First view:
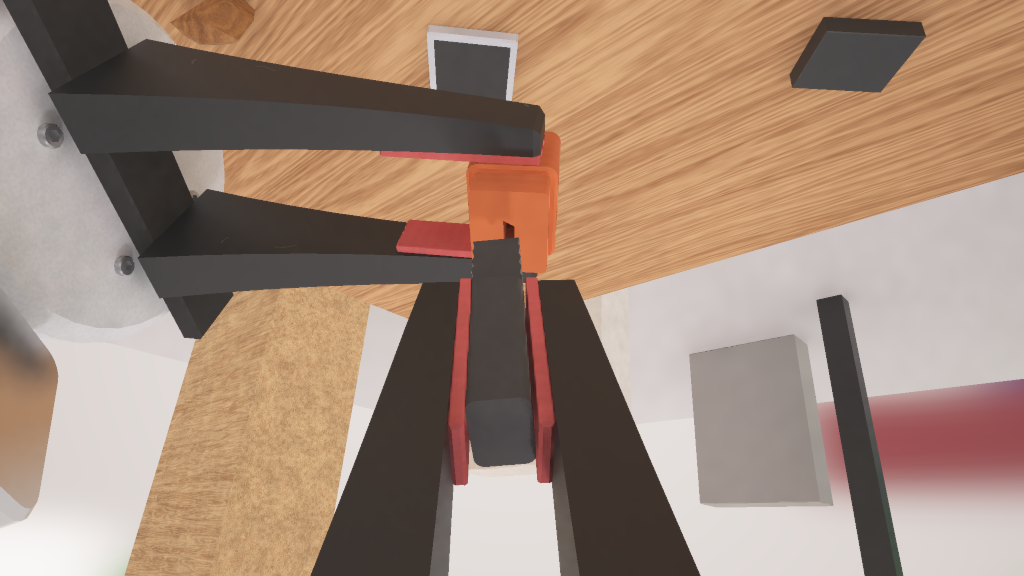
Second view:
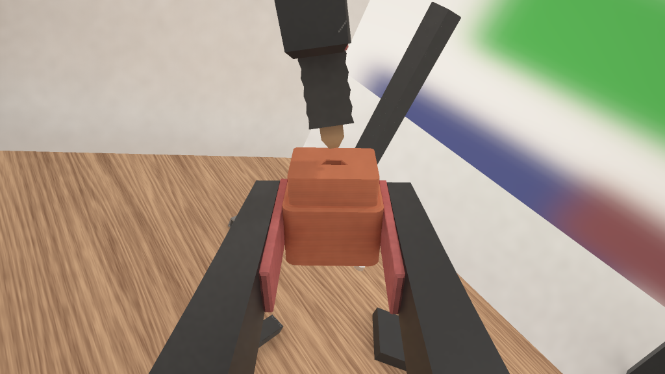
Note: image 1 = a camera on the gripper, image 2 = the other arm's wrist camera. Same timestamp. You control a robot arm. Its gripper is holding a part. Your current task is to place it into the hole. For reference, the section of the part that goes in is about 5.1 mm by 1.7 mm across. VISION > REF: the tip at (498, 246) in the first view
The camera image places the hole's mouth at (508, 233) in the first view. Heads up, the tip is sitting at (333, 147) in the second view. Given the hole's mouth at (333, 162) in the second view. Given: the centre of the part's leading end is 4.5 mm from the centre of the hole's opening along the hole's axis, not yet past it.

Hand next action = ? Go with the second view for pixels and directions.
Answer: Swing the part's rear end 8° right and 7° closer to the camera, pivoting on its tip. Turn it 5° clockwise, as seen from its rear end. Move the part 1.7 mm farther from the camera. Then push it straight in.
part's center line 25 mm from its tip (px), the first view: (499, 319)
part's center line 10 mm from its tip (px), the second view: (327, 103)
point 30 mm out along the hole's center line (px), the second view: (335, 24)
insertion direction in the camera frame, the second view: [-0.01, 0.86, 0.51]
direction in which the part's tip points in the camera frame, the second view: [0.13, 0.91, 0.39]
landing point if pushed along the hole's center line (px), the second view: (333, 165)
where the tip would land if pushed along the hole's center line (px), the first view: (500, 233)

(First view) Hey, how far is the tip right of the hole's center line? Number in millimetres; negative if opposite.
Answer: -1.7

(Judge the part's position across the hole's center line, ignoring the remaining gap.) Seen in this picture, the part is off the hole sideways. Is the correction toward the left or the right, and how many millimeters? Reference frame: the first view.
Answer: Toward the right, 1.7 mm

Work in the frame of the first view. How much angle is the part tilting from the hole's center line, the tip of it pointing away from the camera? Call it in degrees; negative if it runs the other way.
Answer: +9
